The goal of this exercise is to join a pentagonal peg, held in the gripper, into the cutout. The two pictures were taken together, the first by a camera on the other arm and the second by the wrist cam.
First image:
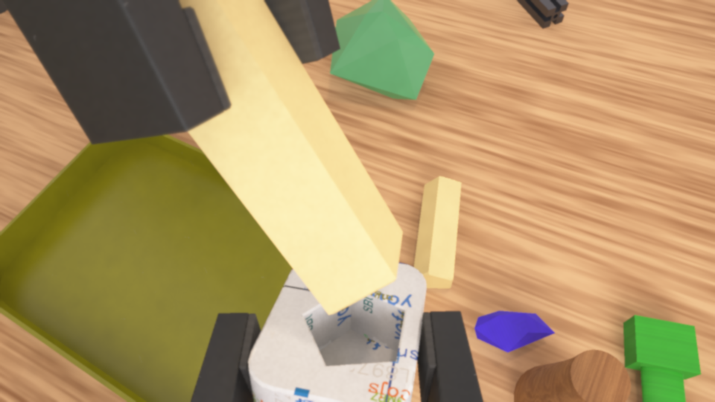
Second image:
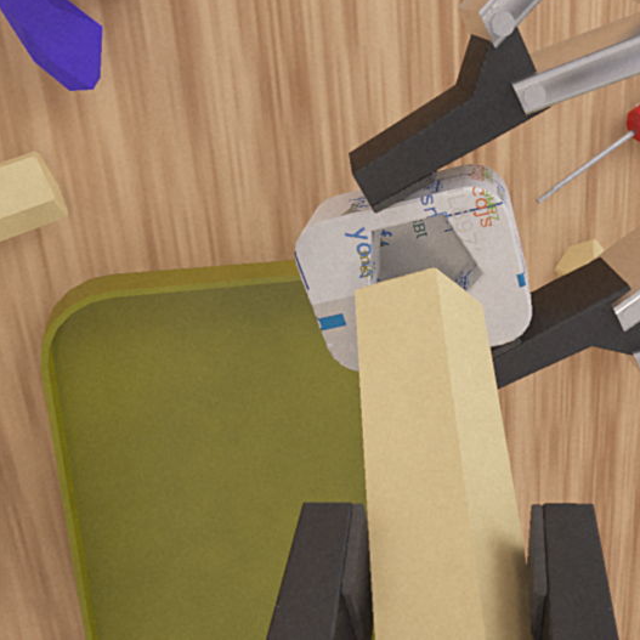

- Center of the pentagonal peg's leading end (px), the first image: x=358, y=271
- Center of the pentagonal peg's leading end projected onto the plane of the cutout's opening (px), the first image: x=356, y=324
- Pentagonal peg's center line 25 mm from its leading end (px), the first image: x=300, y=186
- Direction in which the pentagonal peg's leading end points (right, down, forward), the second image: [-0.13, -0.82, 0.55]
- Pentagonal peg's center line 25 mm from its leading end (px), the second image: x=426, y=417
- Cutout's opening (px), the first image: x=356, y=324

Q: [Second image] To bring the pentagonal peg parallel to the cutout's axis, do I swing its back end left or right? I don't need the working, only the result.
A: Left

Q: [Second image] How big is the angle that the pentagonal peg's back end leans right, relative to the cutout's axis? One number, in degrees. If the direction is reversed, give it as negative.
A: 15
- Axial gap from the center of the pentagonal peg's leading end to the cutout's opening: 1.79 cm
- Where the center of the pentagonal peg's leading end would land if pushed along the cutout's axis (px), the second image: x=420, y=270

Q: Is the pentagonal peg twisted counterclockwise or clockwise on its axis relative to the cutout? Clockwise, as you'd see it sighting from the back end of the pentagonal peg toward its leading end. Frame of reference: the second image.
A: Counterclockwise

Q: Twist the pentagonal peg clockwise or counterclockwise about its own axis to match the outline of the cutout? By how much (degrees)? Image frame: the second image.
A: Clockwise, 3 degrees
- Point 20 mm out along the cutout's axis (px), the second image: x=412, y=309
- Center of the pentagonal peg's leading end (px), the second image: x=413, y=305

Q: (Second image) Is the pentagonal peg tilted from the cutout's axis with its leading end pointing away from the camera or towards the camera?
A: Towards
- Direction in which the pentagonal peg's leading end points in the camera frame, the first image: [0.48, 0.77, 0.42]
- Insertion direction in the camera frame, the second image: [0.02, -0.44, 0.90]
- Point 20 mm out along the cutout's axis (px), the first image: x=358, y=264
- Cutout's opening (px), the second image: x=421, y=270
